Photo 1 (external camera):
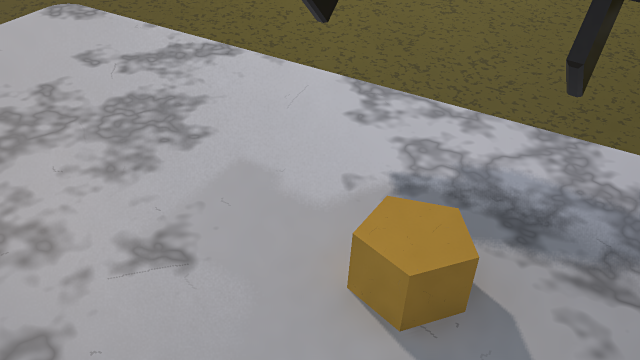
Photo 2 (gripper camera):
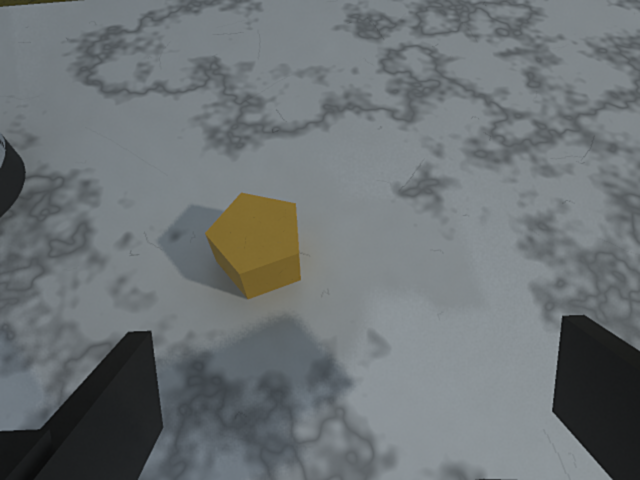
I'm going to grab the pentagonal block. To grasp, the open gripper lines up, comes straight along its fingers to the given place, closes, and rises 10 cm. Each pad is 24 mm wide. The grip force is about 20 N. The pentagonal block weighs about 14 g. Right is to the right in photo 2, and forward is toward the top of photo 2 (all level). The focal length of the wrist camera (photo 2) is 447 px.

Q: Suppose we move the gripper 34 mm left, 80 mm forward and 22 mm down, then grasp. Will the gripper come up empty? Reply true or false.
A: true

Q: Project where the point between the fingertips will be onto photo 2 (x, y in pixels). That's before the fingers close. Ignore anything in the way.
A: (249, 165)

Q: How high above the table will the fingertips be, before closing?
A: 27 mm

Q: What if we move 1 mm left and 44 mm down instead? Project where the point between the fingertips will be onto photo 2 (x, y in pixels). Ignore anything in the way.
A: (343, 408)

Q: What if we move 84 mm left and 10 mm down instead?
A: (15, 381)

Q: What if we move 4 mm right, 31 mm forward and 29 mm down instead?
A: (358, 297)

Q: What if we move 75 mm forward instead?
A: (347, 131)

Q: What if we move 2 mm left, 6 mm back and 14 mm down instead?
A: (345, 411)

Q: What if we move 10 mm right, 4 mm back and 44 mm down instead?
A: (380, 422)

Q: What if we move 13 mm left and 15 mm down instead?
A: (304, 385)
